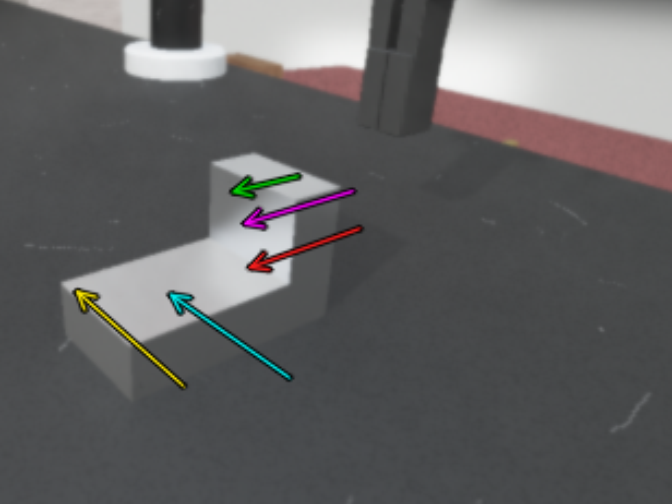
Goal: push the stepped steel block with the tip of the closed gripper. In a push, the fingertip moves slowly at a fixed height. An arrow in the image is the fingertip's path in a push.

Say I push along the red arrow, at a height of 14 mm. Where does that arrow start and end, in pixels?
From (359, 228) to (250, 267)

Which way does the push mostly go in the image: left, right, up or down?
left

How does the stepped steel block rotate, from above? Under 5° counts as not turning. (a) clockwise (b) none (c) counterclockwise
b
